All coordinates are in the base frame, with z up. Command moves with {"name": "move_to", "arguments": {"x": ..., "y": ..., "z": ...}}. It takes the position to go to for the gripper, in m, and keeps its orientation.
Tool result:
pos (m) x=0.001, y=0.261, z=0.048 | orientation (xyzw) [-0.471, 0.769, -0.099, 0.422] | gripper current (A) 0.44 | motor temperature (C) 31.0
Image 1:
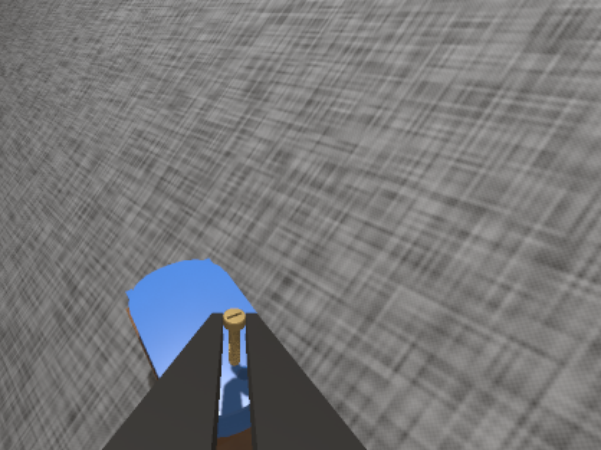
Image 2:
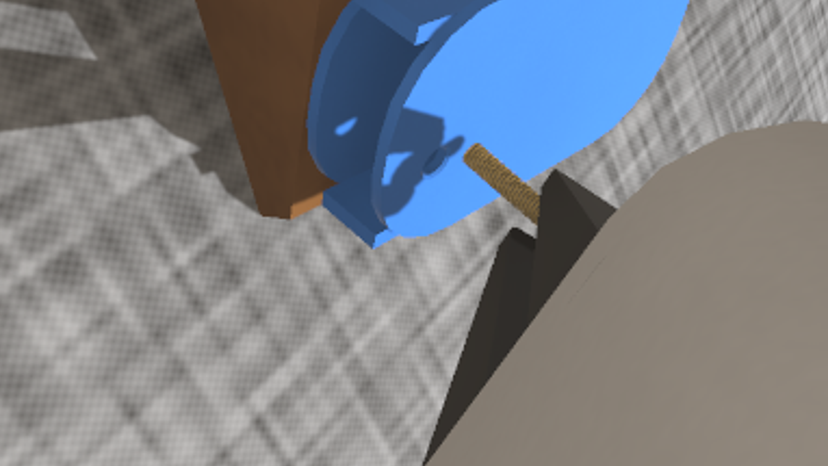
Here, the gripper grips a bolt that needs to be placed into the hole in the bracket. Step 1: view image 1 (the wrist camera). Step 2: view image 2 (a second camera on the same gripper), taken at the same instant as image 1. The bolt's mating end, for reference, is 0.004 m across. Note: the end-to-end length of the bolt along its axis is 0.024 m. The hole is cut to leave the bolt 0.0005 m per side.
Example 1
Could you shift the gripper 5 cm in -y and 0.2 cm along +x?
{"name": "move_to", "arguments": {"x": 0.003, "y": 0.211, "z": 0.048}}
